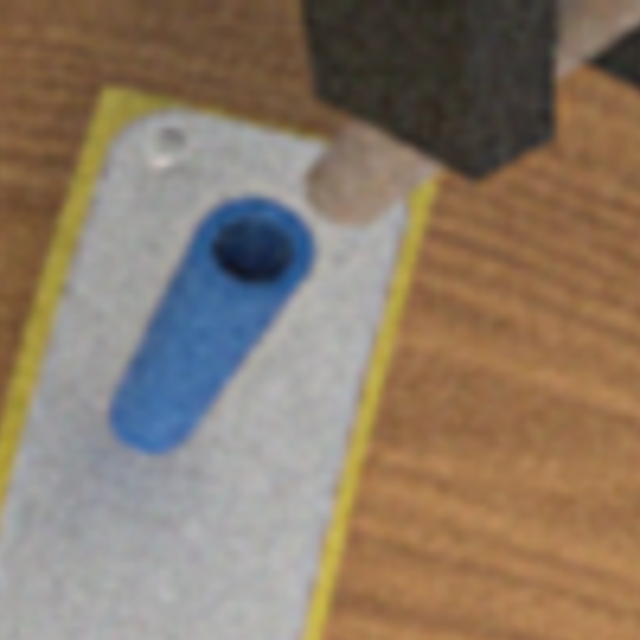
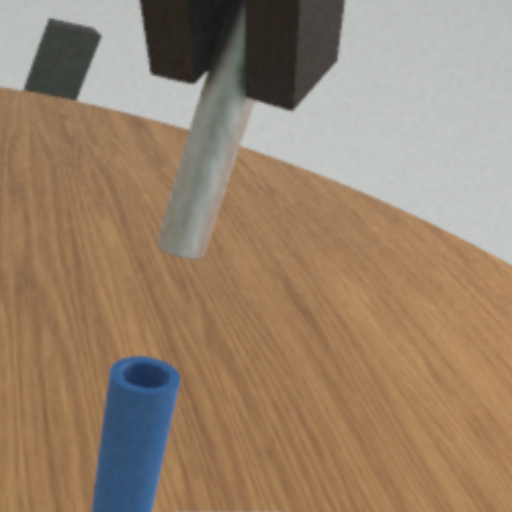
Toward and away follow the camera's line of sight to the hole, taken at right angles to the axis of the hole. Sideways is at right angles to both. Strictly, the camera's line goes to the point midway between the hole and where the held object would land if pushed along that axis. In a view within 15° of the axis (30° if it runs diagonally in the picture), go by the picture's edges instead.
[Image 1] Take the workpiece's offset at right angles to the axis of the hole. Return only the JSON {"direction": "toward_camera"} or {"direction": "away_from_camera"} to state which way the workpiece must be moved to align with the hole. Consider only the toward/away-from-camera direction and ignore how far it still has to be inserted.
{"direction": "away_from_camera"}

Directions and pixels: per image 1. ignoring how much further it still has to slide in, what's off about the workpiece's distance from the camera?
it's too close

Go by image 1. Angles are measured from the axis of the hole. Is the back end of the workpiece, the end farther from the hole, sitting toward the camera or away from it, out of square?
Toward the camera

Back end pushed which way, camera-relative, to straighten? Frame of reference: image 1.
Away from the camera.

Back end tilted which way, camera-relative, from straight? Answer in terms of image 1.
Toward the camera.

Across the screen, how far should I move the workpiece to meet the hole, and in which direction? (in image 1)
2.8 mm to the left

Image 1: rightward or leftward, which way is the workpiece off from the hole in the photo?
rightward

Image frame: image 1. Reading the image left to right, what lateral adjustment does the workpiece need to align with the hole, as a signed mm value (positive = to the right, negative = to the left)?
-2.8 mm
